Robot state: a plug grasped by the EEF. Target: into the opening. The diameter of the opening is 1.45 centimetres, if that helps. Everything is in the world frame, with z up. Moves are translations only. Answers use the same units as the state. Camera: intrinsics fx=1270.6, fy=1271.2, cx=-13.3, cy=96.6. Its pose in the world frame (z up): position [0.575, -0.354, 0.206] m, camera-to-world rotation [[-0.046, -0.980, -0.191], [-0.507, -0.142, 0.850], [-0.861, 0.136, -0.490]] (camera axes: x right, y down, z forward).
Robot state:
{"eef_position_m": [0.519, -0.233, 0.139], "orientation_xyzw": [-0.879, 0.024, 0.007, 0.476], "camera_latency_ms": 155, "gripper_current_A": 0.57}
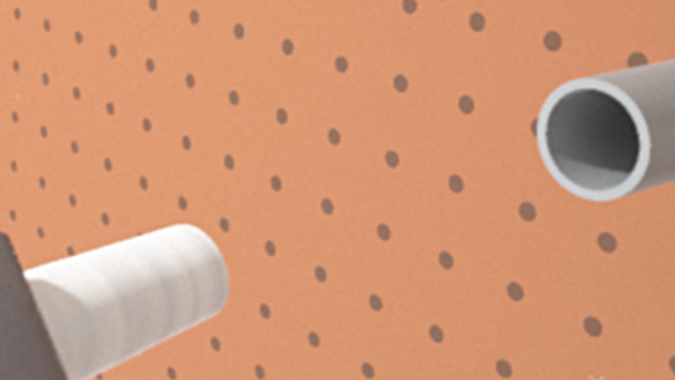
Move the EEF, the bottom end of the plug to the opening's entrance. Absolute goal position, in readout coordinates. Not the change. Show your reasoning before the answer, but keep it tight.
Now at [0.519, -0.233, 0.139]
Move by [0.010, -0.014, -0.060]
x: 0.519 + 0.010 = 0.529
y: -0.233 - 0.014 = -0.247
z: 0.139 - 0.060 = 0.079
=> [0.529, -0.247, 0.079]

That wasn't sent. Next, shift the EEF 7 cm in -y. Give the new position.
[0.519, -0.303, 0.139]
